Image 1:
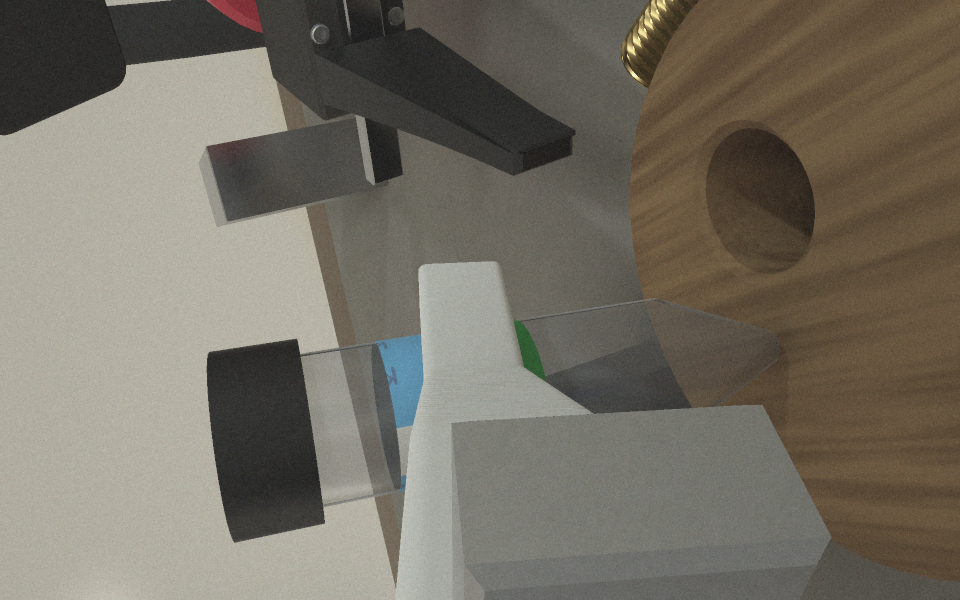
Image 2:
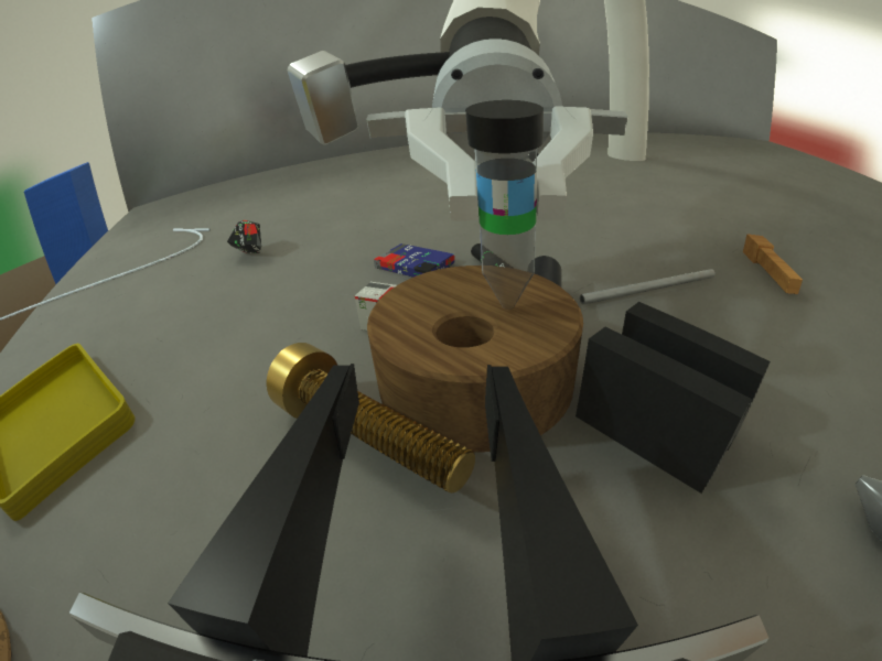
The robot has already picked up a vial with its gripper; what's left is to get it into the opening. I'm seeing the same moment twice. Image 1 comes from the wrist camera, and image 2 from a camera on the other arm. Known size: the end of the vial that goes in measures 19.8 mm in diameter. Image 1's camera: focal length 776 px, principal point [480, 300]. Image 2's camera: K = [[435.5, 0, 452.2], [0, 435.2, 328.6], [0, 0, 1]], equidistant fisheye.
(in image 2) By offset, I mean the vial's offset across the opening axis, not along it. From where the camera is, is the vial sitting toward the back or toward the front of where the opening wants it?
back
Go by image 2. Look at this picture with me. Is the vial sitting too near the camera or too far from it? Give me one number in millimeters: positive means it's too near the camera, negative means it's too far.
-13.1 mm
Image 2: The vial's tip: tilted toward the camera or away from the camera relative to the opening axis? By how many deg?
away, 10°
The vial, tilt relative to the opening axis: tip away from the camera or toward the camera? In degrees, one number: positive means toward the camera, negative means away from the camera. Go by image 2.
-10
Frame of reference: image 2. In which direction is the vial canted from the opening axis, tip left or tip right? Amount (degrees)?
right, 1°
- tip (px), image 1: [769, 346]
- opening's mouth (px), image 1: [748, 204]
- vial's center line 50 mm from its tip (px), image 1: [447, 404]
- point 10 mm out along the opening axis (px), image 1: [695, 219]
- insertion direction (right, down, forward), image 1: [0.89, -0.27, 0.36]
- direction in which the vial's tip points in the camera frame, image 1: [0.96, -0.14, 0.25]
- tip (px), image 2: [508, 305]
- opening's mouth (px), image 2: [465, 328]
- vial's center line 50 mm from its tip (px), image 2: [507, 191]
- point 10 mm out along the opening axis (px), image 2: [464, 305]
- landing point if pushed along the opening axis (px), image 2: [508, 310]
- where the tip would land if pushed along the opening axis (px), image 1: [780, 342]
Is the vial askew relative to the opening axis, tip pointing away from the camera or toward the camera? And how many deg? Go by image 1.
toward, 6°
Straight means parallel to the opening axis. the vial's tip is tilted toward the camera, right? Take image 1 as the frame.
yes
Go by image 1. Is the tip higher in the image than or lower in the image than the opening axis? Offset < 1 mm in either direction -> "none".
lower
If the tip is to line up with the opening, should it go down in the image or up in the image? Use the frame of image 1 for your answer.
up
